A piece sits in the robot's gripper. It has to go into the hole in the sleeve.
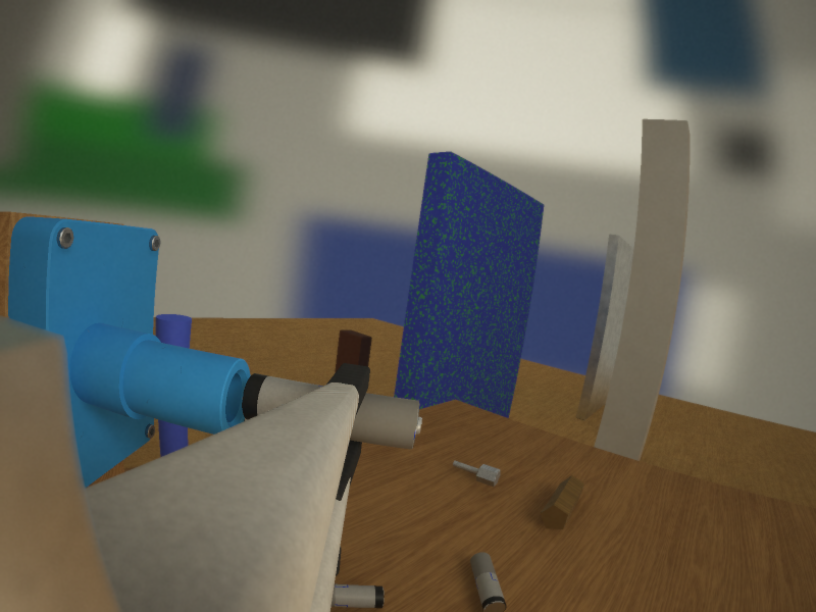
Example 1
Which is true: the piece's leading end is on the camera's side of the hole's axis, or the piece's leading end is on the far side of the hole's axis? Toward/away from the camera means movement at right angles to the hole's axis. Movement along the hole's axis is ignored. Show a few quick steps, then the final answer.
Tip at (250, 396), hole at (237, 398)
Gap along the axis ≈ 3.0 mm
Pushed straight in, it lands at (241, 394)
Its miss has a component of 3.5 px away from the camera
Scale that way ≈ 1.12 px/mm
Offset = 3.5 / 1.12 = 3.1 mm
=> far side
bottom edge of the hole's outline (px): (233, 423)
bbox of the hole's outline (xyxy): [227, 374, 246, 423]
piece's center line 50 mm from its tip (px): (416, 425)
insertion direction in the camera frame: [-0.99, -0.14, -0.03]
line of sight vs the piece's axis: 69°
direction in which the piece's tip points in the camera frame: [-0.99, -0.14, 0.02]
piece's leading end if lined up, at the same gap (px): (246, 400)
